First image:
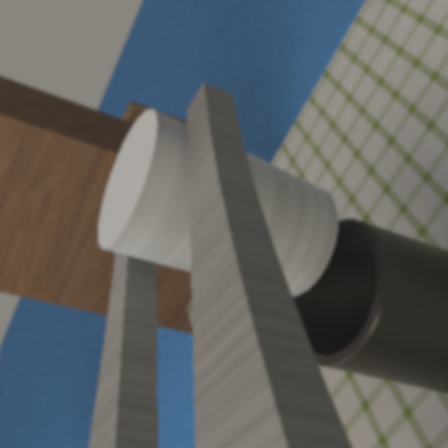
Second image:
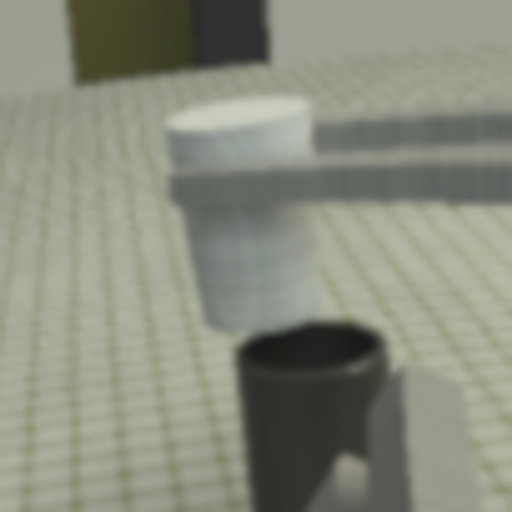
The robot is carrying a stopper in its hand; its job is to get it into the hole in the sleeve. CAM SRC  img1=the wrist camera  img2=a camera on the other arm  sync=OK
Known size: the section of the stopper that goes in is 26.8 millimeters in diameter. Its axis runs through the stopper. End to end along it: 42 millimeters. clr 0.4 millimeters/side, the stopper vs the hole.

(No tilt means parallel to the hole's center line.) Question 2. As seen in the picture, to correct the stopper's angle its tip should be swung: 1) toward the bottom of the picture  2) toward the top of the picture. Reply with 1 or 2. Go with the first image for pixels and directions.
2
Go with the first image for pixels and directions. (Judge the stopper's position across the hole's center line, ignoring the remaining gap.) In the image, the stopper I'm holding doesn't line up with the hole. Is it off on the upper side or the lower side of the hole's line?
upper
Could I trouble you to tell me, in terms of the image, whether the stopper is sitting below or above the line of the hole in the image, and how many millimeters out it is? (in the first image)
Above, 8.3 mm
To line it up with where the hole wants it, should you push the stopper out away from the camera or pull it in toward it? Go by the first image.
Pull in
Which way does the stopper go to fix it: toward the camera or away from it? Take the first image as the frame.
Toward the camera, 5.4 mm.
